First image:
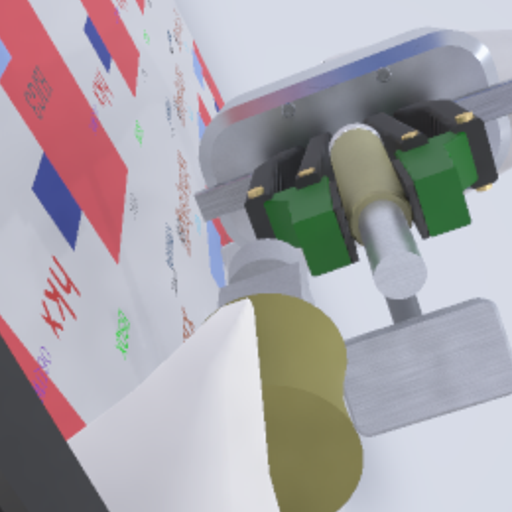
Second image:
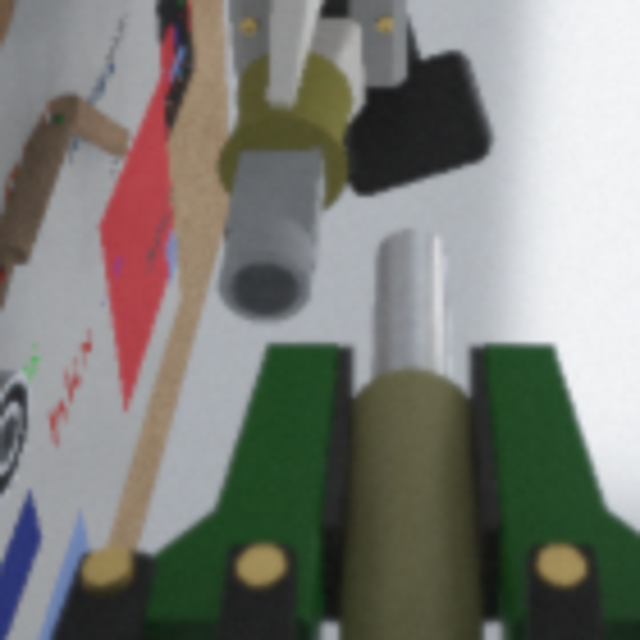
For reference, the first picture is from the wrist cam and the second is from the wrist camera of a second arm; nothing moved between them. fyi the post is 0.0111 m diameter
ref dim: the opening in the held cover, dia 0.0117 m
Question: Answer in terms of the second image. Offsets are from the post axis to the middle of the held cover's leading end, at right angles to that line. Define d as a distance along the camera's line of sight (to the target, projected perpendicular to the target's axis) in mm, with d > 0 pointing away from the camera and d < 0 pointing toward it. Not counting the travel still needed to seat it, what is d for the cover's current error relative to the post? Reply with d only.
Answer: 15.6
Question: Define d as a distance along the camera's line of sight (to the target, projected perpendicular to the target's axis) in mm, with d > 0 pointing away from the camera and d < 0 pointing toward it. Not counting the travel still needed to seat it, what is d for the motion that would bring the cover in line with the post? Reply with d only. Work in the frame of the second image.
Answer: -15.6
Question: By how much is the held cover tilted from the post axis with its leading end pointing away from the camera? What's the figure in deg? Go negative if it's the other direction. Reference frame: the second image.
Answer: -1.0
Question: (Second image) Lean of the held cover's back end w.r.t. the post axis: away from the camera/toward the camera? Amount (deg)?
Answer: 1.0° away
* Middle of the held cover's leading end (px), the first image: (267, 274)
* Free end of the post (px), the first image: (400, 275)
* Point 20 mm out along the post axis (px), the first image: (417, 323)
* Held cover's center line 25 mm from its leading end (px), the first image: (268, 338)
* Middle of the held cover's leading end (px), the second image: (264, 289)
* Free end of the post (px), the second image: (411, 256)
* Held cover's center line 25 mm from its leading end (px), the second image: (279, 196)
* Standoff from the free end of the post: 6.7 mm
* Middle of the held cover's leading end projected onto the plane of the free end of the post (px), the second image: (259, 318)
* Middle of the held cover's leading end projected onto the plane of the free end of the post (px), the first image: (267, 260)
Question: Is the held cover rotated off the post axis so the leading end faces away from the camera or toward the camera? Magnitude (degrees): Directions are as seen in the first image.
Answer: 0.8° away
